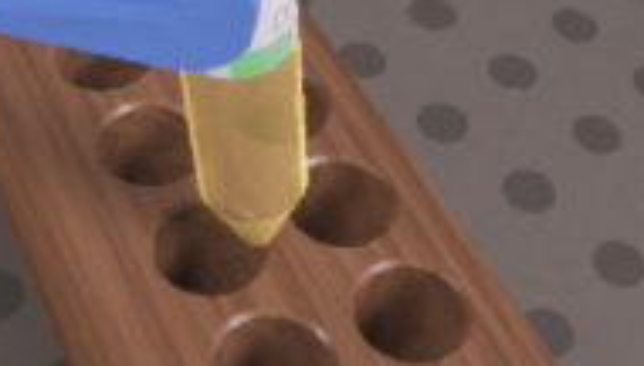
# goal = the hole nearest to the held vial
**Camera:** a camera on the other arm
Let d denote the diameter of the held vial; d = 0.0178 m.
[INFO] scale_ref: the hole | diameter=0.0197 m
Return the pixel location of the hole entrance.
(208,245)
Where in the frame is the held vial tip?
(258,236)
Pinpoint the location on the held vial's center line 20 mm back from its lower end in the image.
(250,163)
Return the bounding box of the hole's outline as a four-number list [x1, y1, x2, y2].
[151, 201, 264, 291]
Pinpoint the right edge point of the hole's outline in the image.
(264,249)
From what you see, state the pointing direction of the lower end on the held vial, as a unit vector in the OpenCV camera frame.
[0.14, 0.64, 0.76]
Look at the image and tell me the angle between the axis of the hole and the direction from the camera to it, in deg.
36.7 degrees
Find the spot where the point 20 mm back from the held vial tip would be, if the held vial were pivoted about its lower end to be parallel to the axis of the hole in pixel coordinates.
(265,160)
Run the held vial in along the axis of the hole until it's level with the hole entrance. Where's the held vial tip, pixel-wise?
(258,241)
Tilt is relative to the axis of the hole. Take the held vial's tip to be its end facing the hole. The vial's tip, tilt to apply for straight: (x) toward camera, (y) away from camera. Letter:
x
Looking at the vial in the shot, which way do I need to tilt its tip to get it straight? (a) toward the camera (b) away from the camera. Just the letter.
a
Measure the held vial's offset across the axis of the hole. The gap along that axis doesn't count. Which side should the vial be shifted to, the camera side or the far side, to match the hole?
The camera side, 1.6 mm.
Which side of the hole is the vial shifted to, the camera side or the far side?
The far side, 1.6 mm.
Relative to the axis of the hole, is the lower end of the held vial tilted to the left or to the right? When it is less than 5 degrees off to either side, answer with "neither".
Right
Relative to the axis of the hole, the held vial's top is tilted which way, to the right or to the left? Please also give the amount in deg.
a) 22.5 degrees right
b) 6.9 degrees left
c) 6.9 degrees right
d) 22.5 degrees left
b
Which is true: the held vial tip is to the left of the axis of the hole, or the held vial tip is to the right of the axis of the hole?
Right
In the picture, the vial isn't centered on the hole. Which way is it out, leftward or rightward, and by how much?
Rightward, 8.6 mm
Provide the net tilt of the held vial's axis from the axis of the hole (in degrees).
7.1 degrees
